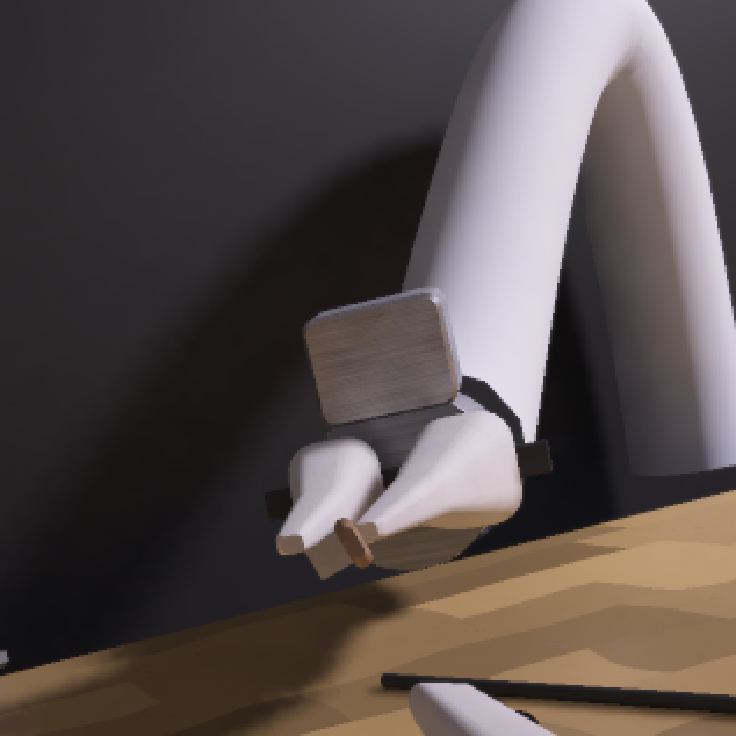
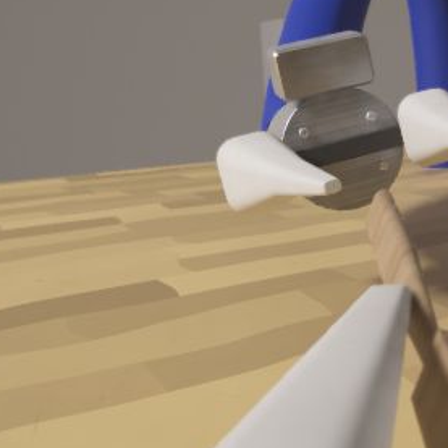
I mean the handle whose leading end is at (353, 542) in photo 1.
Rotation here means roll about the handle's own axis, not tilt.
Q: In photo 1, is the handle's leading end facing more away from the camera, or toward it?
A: Toward
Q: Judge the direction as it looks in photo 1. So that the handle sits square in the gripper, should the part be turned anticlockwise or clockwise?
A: Clockwise
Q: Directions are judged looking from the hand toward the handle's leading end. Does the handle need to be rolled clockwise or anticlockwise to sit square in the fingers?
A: Anticlockwise
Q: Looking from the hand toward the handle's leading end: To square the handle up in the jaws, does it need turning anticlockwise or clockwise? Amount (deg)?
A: 21° anticlockwise
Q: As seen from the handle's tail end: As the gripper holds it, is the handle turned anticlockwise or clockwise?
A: Clockwise
